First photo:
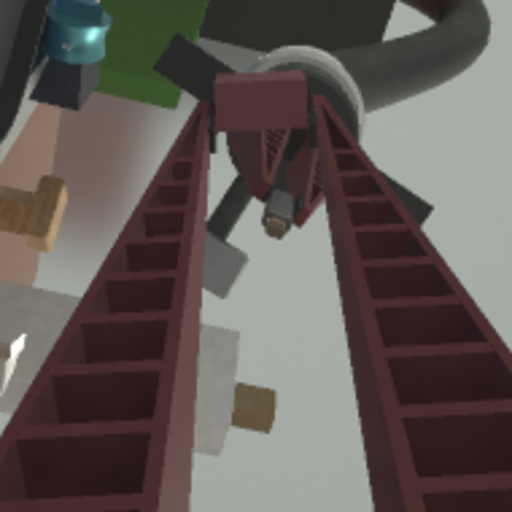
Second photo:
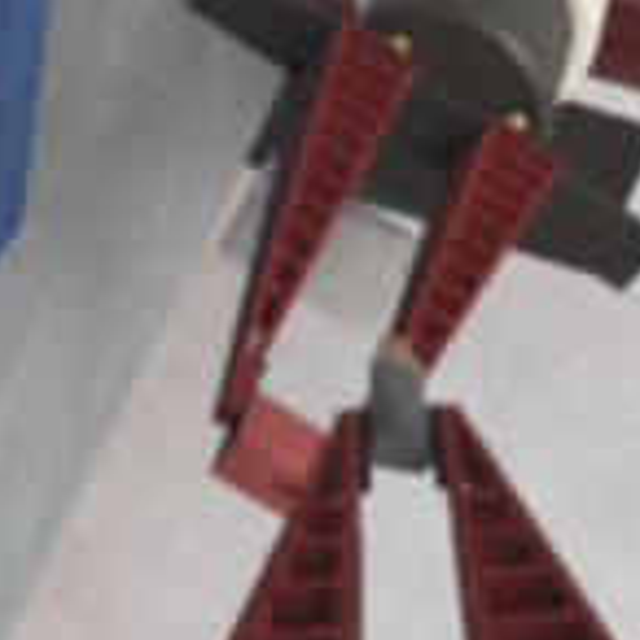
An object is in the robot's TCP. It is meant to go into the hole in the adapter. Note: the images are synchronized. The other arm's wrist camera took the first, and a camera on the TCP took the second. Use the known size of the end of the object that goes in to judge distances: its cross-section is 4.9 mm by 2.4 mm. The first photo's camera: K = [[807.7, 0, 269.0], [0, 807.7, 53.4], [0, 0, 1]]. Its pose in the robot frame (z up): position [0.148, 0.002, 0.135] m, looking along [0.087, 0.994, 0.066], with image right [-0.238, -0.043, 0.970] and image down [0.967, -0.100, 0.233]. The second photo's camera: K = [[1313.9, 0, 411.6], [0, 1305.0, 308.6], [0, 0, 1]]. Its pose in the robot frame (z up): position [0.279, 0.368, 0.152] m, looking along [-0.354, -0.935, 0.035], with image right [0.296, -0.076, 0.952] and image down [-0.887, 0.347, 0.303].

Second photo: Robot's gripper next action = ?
Swing the object's rear end 4.7° to the left, pivoting on its leading end. Roll it 20.5° clockwise, as seen from its rear end. Move the object 12 mm to the left and 32 mm away from the viewer. Then guide it straight in.

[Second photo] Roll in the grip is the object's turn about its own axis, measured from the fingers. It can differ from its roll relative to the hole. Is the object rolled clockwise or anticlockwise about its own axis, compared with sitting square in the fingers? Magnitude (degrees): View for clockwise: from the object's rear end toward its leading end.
Can't tell exactly from this view: probably between 22.0° clockwise and 8.0° anticlockwise. I'd look again from closer, or from another side.
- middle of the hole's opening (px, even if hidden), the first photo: (269, 93)
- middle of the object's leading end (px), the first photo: (274, 233)
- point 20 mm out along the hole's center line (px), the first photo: (267, 82)
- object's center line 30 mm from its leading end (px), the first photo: (279, 204)
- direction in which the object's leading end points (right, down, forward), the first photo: [-0.05, 0.04, -1.00]
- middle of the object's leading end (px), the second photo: (394, 344)
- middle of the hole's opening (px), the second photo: (282, 488)
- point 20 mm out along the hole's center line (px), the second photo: (263, 553)
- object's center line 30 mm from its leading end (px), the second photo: (399, 430)
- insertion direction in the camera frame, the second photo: [0.05, -0.36, 0.93]
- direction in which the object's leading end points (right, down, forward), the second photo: [-0.04, -0.34, 0.94]
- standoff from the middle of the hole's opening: 6 mm
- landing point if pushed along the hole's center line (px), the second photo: (396, 329)
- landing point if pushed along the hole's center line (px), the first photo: (275, 241)

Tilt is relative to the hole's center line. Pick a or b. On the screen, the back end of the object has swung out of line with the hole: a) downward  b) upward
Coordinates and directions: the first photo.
a

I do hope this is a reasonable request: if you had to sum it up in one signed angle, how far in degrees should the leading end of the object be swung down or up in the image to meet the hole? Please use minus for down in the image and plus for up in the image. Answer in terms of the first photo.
-3.2°

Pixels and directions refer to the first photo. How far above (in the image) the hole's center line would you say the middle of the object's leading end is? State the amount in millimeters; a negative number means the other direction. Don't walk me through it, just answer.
-34

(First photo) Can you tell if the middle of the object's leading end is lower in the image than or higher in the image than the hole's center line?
lower
